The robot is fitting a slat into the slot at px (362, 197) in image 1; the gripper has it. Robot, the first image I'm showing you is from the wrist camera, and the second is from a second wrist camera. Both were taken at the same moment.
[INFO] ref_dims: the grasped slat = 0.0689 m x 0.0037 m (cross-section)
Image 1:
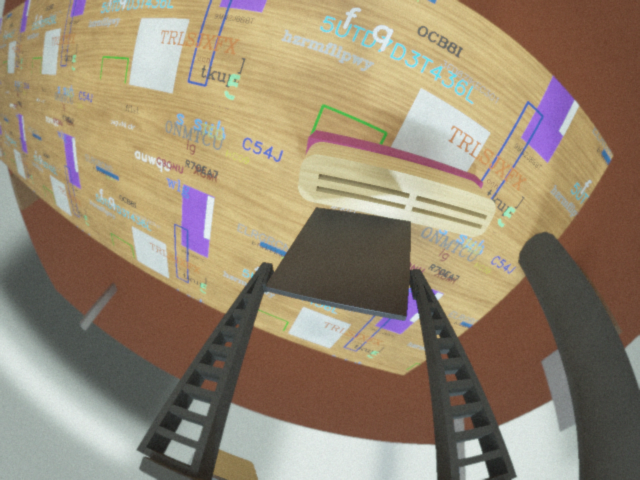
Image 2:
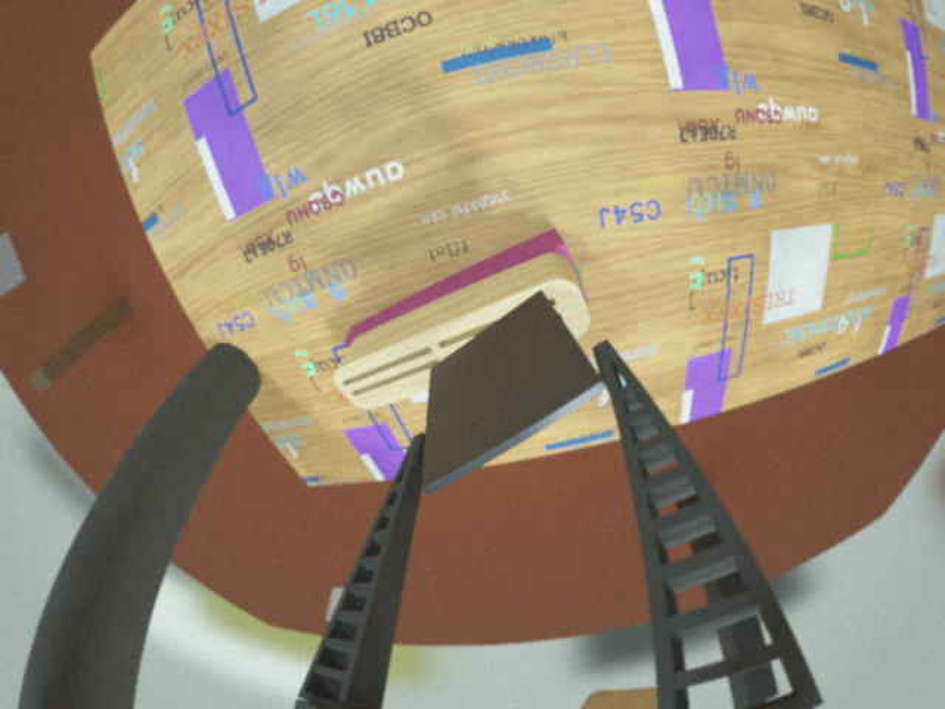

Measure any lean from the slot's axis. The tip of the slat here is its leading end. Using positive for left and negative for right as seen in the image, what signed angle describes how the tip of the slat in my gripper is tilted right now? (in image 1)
-12°
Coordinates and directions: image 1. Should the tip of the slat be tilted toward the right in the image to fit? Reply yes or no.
no
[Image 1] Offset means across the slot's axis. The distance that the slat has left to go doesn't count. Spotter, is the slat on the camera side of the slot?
No
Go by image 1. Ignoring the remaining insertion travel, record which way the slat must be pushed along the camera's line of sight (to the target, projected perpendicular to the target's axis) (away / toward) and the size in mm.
Toward, 6.2 mm
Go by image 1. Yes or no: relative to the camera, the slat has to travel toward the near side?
Yes
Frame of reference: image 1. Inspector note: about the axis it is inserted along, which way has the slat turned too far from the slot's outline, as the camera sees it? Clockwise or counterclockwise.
counterclockwise
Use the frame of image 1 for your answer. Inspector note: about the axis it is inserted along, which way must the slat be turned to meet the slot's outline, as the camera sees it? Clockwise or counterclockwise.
clockwise
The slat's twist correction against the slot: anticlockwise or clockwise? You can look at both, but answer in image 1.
The twist correction is clockwise.
